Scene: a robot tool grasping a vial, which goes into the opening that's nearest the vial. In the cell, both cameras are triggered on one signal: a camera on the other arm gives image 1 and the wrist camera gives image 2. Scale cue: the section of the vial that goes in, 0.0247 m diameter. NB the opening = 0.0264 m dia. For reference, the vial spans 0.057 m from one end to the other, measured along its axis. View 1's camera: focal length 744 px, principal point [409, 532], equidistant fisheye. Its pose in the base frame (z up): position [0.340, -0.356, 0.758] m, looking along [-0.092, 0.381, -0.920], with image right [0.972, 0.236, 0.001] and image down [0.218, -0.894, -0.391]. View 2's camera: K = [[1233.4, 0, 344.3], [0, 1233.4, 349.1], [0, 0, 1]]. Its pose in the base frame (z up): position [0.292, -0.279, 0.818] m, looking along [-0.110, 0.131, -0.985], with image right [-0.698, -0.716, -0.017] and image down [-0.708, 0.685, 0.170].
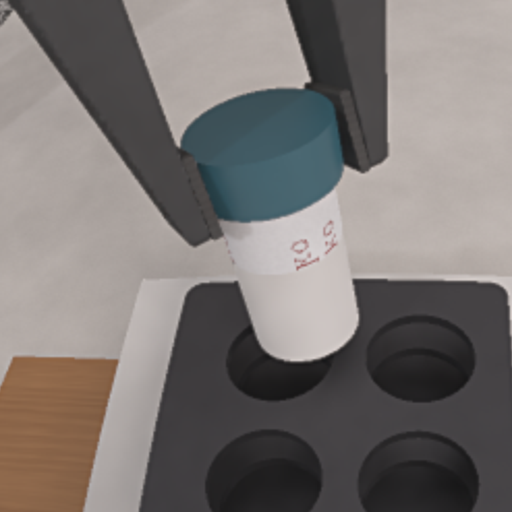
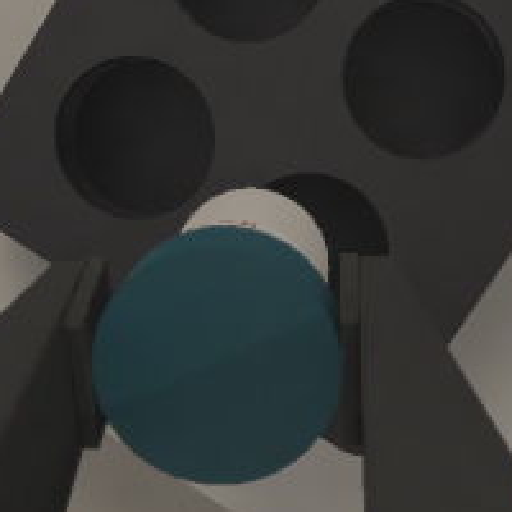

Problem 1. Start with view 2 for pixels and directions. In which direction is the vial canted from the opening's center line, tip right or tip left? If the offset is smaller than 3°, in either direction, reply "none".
none
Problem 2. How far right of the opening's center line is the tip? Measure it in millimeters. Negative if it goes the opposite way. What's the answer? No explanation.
-9.0
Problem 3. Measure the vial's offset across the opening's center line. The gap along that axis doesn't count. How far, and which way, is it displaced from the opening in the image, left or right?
9.0 mm left
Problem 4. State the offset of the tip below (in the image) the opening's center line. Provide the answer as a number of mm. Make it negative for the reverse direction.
+1.3
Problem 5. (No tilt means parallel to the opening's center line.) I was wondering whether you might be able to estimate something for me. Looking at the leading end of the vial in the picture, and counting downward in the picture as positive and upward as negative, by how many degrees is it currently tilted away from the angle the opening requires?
-7°
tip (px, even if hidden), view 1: [307, 325]
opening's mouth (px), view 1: [279, 356]
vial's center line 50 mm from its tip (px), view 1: [263, 151]
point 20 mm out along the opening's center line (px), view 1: [266, 302]
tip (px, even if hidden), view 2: [252, 263]
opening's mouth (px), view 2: [309, 252]
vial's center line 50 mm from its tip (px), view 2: [222, 353]
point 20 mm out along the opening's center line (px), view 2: [303, 265]
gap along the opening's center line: 4.1 mm
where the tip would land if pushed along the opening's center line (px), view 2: [254, 260]
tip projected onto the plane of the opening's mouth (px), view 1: [309, 336]
